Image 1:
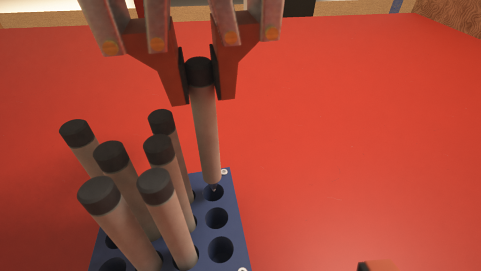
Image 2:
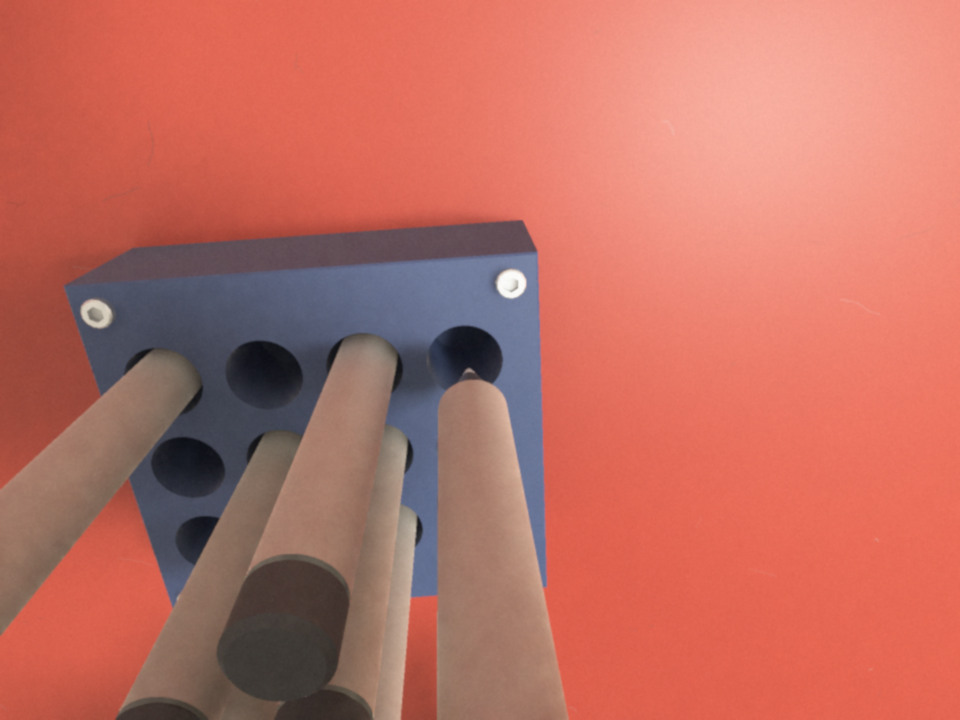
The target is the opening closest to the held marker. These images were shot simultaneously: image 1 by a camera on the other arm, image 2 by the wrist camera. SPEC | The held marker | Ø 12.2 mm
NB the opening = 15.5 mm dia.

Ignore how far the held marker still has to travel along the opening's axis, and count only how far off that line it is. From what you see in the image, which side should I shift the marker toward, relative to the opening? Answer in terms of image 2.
The left

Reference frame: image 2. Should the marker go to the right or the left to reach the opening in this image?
The left

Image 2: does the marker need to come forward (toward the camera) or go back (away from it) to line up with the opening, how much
forward, 1.0 mm

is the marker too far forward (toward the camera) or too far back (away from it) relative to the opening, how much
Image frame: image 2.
too far back, 1.0 mm

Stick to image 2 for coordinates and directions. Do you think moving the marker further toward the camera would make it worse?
No
